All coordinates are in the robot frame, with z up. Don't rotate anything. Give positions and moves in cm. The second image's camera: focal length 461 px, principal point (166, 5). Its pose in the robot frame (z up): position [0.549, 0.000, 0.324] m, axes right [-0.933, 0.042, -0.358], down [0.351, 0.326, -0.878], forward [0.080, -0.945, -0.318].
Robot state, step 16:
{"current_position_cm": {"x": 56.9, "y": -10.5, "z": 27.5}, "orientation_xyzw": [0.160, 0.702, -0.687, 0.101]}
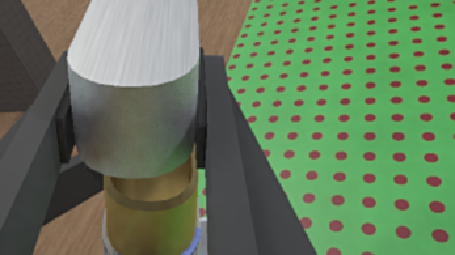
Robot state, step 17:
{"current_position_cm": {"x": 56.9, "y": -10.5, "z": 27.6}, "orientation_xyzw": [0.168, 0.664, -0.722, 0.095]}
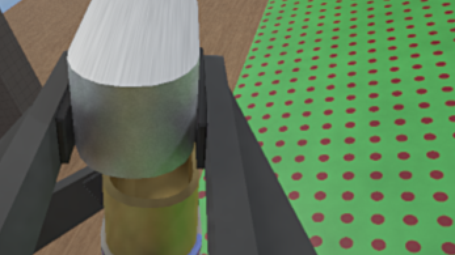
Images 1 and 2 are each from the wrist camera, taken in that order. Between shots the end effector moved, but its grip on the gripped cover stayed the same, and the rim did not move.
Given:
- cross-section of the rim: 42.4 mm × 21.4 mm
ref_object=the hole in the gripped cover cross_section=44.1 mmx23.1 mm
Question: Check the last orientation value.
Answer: [0.168, 0.664, -0.722, 0.095]
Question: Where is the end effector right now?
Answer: {"x": 56.9, "y": -10.5, "z": 27.6}
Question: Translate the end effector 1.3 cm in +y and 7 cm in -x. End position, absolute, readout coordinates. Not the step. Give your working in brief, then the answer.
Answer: Now at {"x": 56.9, "y": -10.5, "z": 27.6}
Move by {"x": -7.0, "y": 1.3, "z": 0.0}
x: 56.9 - 7.0 = 49.9
y: -10.5 + 1.3 = -9.2
z: 27.6 + 0.0 = 27.6
Final answer: {"x": 49.9, "y": -9.2, "z": 27.6}
